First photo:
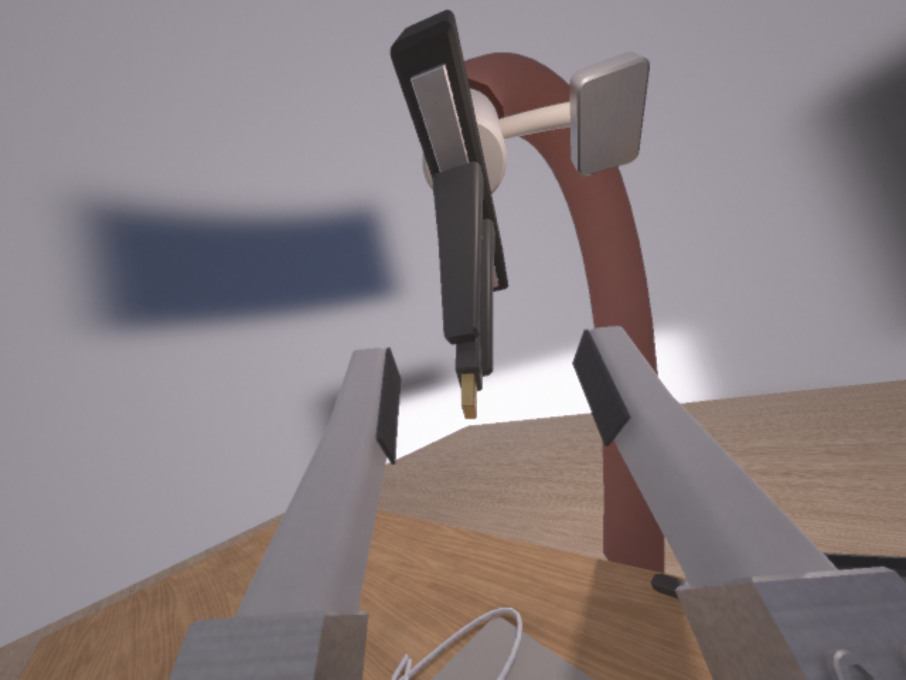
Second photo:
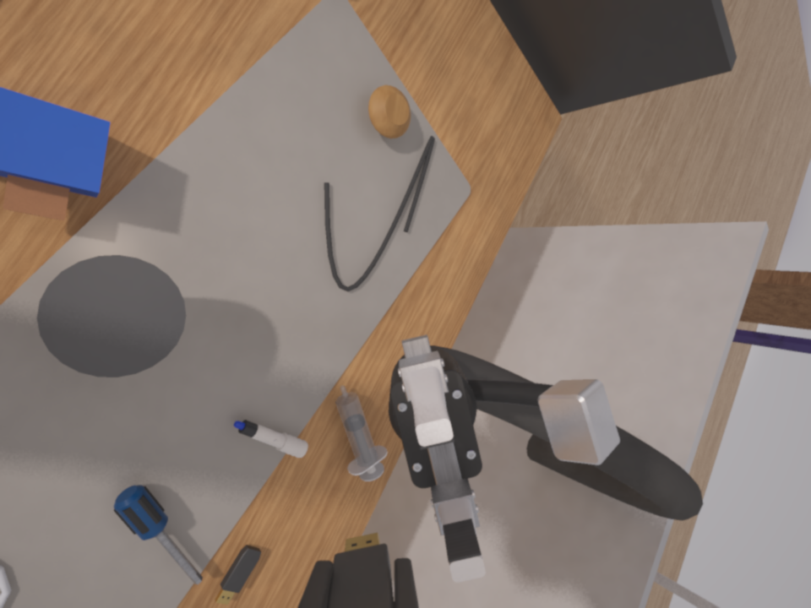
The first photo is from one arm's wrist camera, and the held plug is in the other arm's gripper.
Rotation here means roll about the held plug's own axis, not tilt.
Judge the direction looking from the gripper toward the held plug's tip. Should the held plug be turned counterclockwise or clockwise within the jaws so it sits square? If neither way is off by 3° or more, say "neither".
Clockwise
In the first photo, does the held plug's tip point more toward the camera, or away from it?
Toward
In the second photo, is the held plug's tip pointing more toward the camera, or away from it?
Away
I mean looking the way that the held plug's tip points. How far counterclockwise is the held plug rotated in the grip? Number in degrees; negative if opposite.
8.7
